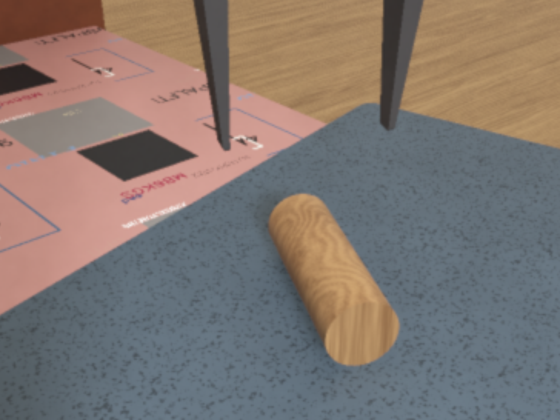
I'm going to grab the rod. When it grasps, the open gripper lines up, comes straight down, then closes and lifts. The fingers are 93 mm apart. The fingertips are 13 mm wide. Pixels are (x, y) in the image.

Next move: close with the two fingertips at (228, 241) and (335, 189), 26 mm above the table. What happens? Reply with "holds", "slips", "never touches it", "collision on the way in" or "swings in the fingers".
slips
